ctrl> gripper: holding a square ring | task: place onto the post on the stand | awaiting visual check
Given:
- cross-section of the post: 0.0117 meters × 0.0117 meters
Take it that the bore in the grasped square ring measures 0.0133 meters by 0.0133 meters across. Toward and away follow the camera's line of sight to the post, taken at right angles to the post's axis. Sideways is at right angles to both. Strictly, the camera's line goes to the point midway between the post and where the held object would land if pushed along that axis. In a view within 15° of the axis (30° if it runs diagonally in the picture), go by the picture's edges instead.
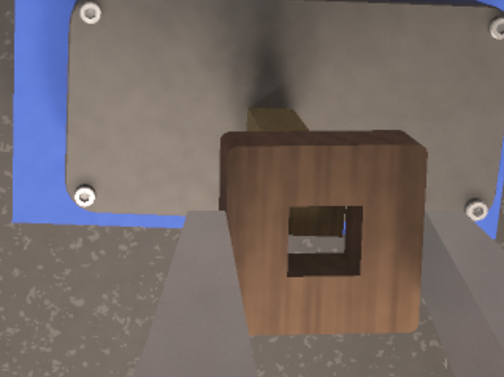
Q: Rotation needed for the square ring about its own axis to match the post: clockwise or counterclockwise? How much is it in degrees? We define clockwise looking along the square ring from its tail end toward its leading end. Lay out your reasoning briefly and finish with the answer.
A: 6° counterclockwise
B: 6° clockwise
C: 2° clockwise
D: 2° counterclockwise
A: Across its leading end, its midline runs from (218, 221) to (403, 219)
Matched to the post, that would run from (218, 218) to (402, 222)
So it's rolled about 2° counterclockwise
Answer: C
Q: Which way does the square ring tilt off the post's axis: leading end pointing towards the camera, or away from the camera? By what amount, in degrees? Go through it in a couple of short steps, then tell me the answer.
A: Leading end at (311, 220)
10 mm back along its center line: (330, 249)
If it were straight, that would be at (328, 251)
The difference has a component of 1.3 px towards the camera
At about 5.27 px/mm, that's 1.3 / 5.27 = 0.2 mm
Its tail end leans asin(0.2 / 10) = 1° that way, so its leading end points away from the camera
Answer: away, 1°
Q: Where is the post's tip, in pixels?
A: (315, 208)
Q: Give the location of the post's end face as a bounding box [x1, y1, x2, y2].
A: [283, 179, 348, 237]
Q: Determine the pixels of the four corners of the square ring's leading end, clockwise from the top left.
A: (219, 131), (407, 129), (398, 305), (216, 308)
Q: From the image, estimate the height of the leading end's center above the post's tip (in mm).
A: 3.6 mm
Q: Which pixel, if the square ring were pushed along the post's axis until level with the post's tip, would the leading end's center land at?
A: (305, 210)
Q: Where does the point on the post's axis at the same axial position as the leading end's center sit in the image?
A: (321, 218)
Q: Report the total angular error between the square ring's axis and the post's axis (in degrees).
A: 3°
